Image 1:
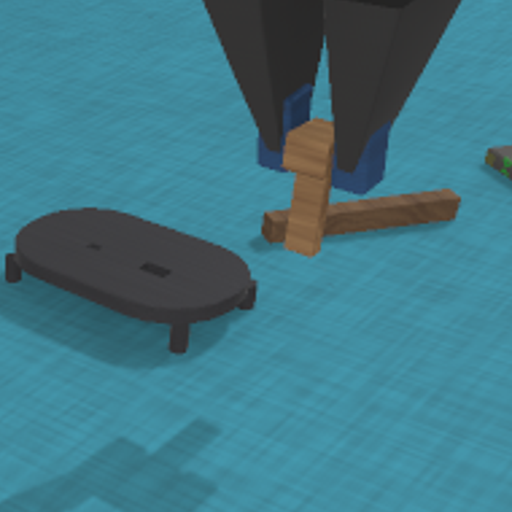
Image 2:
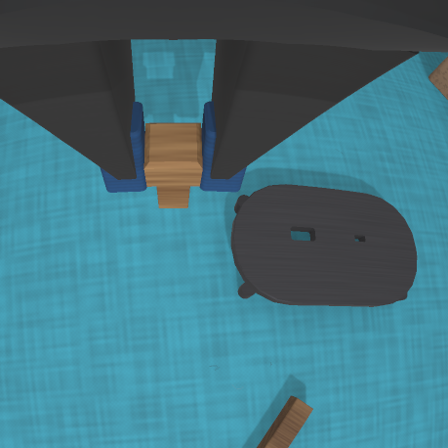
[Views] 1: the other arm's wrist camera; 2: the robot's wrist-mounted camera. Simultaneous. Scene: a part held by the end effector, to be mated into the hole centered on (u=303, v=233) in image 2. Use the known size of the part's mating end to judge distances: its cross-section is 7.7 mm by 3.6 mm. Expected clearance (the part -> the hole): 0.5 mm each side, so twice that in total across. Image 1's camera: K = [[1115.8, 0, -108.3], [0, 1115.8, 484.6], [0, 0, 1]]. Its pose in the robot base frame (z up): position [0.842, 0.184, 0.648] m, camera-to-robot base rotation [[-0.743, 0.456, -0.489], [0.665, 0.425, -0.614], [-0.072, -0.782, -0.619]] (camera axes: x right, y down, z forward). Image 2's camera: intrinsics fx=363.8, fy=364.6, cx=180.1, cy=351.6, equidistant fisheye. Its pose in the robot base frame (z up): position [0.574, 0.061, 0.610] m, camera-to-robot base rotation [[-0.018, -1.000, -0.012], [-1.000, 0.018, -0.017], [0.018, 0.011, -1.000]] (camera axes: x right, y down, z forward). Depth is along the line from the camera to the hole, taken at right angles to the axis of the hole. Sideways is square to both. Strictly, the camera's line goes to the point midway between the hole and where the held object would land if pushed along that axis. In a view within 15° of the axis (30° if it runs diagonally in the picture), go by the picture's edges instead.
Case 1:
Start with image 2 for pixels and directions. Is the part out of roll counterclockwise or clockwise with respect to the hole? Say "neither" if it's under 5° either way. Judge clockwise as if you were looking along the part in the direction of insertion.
neither

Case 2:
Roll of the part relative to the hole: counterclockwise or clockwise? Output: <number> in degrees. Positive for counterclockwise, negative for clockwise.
-1
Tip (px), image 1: (301, 251)
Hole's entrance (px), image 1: (155, 269)
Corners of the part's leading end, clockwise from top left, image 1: (283, 248), (291, 243), (319, 253), (311, 258)
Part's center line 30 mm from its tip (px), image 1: (322, 128)
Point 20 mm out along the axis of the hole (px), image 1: (161, 201)
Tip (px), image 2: (173, 202)
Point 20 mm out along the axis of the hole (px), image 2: (326, 213)
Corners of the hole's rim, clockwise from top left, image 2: (290, 226), (314, 227), (315, 241), (291, 239)
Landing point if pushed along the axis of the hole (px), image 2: (173, 226)
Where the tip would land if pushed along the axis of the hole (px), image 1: (289, 323)

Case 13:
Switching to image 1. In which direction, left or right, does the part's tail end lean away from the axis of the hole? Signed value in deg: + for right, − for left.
0

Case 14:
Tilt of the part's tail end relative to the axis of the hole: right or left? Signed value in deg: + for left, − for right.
0
